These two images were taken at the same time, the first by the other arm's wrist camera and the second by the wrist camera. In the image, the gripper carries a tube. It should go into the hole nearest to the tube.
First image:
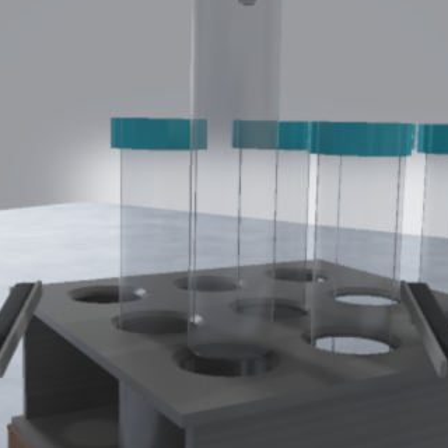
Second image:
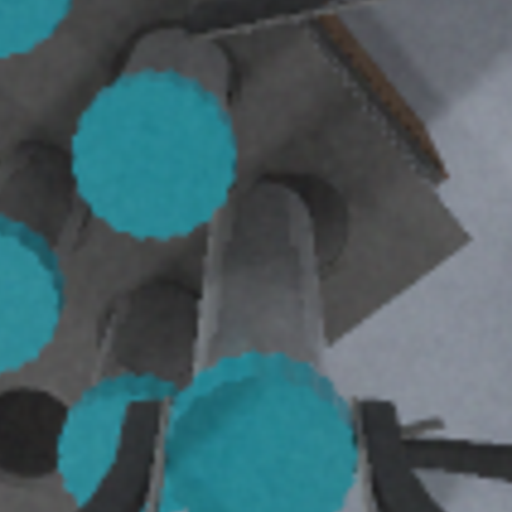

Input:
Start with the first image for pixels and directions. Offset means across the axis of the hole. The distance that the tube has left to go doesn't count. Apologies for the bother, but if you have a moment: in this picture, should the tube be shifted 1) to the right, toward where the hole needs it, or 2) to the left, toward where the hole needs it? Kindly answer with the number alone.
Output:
2
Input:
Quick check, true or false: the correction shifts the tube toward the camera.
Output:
True
